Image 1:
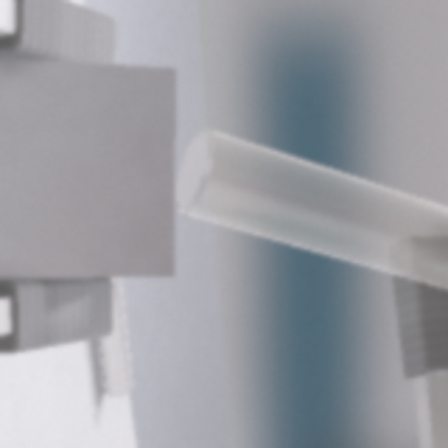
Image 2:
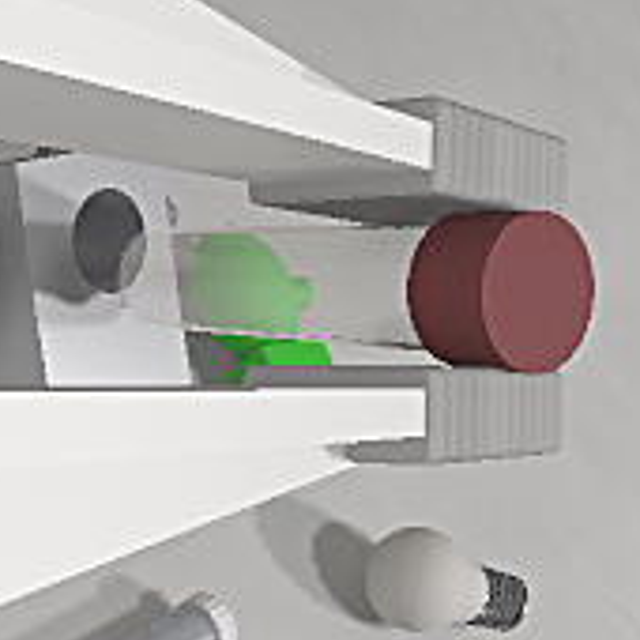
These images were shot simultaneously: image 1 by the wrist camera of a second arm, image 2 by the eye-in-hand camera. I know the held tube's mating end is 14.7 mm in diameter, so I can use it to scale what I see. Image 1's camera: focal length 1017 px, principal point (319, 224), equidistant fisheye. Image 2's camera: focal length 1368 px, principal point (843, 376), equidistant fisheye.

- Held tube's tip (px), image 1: (191, 170)
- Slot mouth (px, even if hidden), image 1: (147, 165)
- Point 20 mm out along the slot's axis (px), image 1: (263, 169)
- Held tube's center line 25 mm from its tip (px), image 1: (320, 209)
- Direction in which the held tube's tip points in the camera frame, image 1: [-0.87, -0.26, -0.43]
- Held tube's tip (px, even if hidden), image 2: (156, 277)
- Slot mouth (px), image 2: (110, 240)
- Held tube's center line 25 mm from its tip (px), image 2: (247, 280)
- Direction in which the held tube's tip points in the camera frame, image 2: [-0.86, -0.07, 0.51]
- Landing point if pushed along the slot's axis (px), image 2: (115, 279)
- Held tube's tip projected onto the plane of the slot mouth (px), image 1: (137, 168)
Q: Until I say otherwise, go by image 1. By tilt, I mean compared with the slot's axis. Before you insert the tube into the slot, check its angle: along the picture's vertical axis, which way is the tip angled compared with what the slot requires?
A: Up
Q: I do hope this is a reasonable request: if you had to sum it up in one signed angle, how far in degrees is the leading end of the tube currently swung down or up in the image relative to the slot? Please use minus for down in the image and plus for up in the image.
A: +15°
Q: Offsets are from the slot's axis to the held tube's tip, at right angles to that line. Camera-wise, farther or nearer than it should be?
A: Farther
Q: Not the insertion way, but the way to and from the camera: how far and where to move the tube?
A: 5.9 mm closer to the camera
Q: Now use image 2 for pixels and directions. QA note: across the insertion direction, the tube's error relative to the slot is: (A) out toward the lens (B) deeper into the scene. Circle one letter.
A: B
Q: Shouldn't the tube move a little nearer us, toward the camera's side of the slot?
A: Yes
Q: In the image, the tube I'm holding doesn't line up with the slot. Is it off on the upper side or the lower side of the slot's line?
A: lower
